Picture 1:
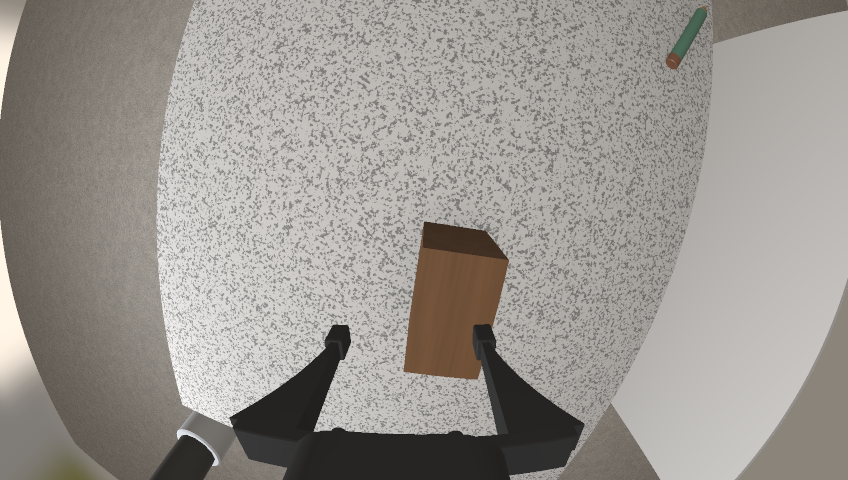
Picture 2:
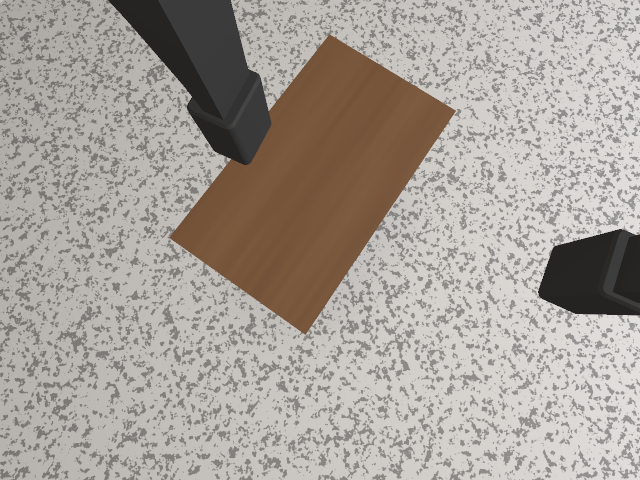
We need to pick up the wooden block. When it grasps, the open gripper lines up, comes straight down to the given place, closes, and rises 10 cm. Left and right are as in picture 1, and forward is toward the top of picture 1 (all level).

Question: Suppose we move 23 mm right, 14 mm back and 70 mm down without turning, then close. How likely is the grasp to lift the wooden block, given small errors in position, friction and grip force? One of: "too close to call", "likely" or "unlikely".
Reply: too close to call

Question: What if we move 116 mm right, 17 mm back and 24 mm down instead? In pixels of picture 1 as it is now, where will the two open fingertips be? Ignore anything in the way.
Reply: (541, 336) and (624, 327)

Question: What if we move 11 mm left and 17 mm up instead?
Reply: (322, 349) and (454, 351)

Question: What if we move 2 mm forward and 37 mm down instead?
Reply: (362, 302) and (465, 302)

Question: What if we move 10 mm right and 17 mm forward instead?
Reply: (366, 307) and (493, 305)
